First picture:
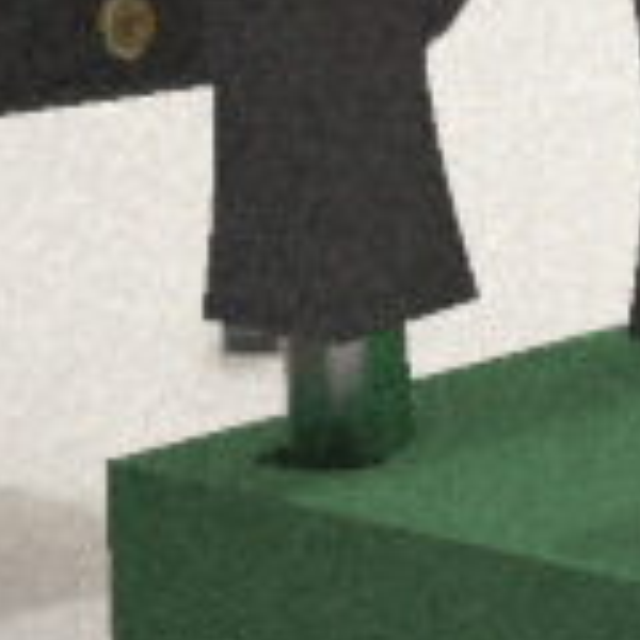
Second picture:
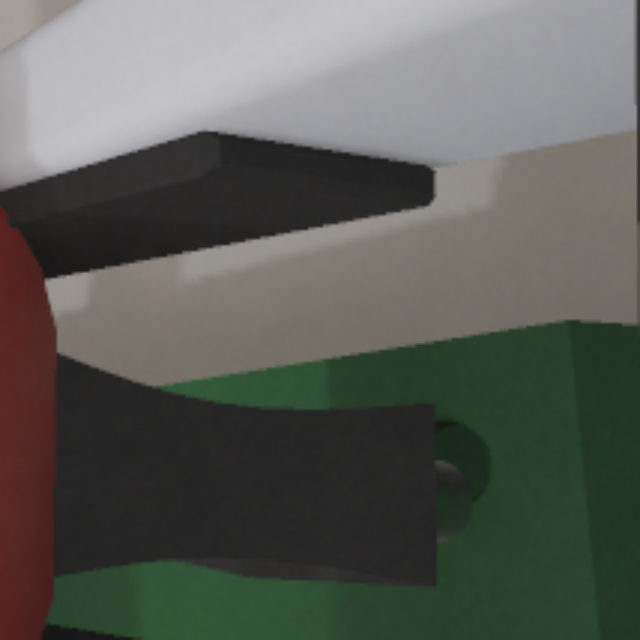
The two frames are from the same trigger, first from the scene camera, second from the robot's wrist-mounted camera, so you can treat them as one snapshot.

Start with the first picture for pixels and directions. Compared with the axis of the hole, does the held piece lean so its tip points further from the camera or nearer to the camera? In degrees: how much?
3 deg further
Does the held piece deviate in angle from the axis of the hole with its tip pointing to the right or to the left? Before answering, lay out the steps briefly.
Tip at [352, 441]
20 mm back along its center line: [326, 149]
If it were straight, that would be at [342, 146]
The difference has a component of 16.7 px to the left
At about 14.7 px/mm, that's 16.7 / 14.7 = 1.1 mm
Its rear end leans asin(1.1 / 20) = 3° that way, so its tip points to the right
Answer: Right
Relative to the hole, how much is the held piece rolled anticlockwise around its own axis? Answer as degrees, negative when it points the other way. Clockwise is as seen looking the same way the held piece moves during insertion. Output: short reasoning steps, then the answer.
Across its tip, its midline runs from [318, 454] to [386, 429]
Matched to the hole, that would run from [319, 454] to [385, 429]
So it's rolled about 2° clockwise
Answer: -2
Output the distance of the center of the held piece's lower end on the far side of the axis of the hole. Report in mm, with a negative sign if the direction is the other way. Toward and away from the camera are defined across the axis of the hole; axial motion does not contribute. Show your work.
The first picture: tip at [352, 441], hole at [318, 455]
The second picture: tip at [409, 501], hole at [416, 465]
Let g be the gap along the axis, d the offset away from the first picture's camera, and s the offset to the right in the first picture
s ≈ 2.4 mm
In the first picture it looks 0.7 mm out along the axis: 0.97 g + 0.24 d = 0.7
In the second picture it looks 0.5 mm out along the axis: 0.51 g - 0.66 d + 0.55 s = 0.5
Solving: g = 0.3 mm, d = 1.5 mm
Answer: +1.5
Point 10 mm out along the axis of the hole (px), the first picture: [313, 305]
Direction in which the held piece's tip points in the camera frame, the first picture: [0.09, 1.00, 0.00]
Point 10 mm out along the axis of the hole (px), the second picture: [332, 467]
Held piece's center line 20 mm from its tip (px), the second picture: [233, 488]
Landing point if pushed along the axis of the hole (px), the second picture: [412, 501]
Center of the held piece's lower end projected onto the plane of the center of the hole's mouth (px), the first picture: [353, 447]
